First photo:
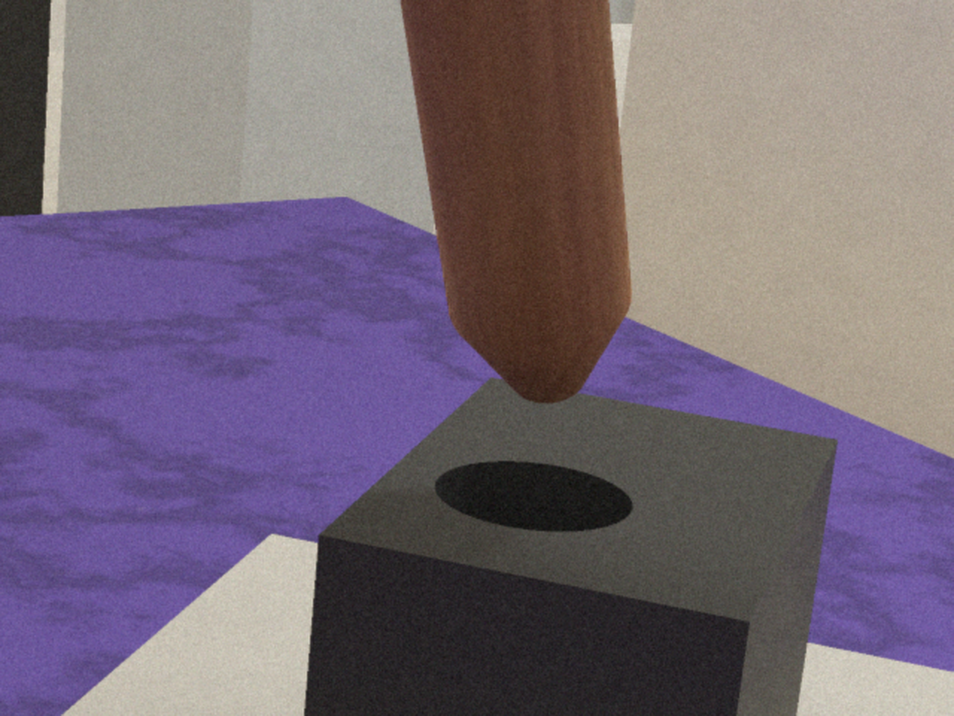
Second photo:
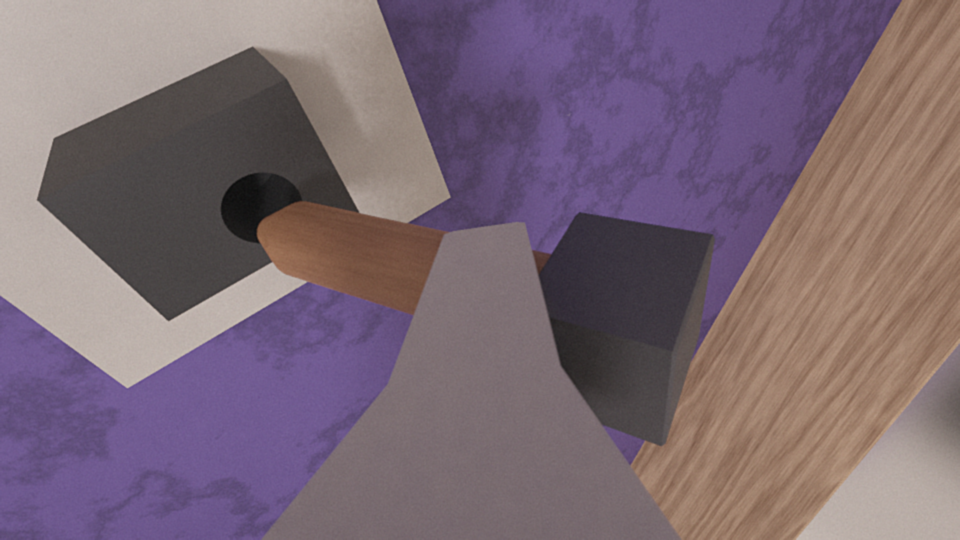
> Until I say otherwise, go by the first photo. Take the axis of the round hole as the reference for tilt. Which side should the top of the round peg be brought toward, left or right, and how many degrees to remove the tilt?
Right, 9°
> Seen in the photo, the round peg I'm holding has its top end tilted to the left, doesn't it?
Yes
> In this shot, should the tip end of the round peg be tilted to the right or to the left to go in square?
It should be tilted to the left.
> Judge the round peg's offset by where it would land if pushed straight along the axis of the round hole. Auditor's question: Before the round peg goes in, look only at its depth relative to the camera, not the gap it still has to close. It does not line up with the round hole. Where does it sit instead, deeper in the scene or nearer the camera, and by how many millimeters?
Deeper in the scene, 0.8 mm
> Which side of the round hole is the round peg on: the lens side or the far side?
the far side
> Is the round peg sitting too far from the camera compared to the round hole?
Yes
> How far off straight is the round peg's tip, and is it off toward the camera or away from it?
28°, away from the camera
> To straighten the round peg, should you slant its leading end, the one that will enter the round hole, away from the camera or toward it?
toward
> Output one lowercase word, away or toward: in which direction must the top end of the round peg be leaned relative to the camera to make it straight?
away
